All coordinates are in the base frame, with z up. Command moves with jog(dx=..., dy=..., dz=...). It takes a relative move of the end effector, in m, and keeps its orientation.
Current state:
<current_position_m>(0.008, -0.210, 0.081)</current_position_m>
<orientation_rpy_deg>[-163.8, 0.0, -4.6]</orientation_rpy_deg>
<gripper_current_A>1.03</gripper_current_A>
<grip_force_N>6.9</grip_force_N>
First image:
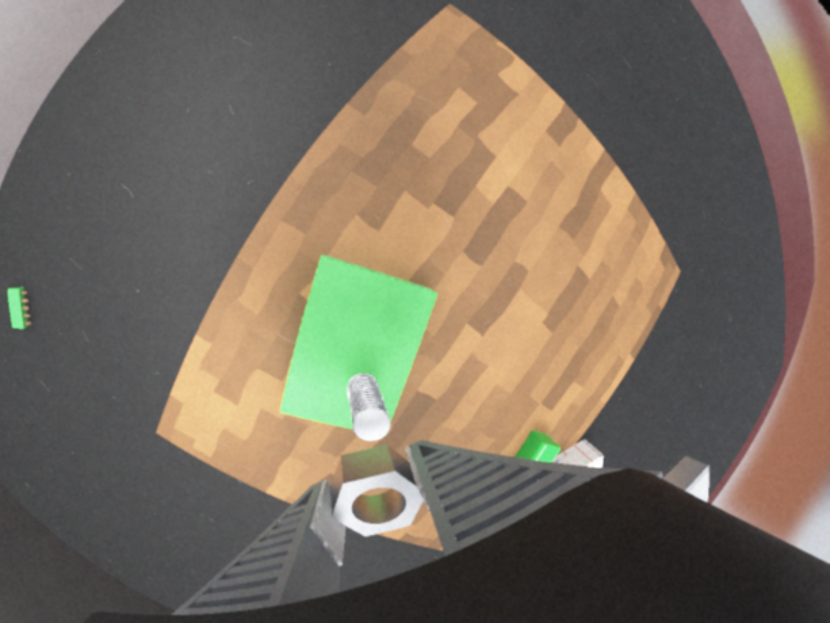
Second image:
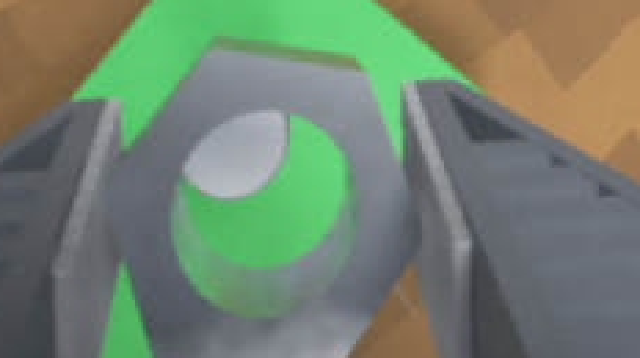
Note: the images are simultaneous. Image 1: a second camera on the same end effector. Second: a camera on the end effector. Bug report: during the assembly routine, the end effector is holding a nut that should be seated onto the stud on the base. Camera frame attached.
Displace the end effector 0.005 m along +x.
jog(dx=0.005, dy=0.000, dz=0.000)
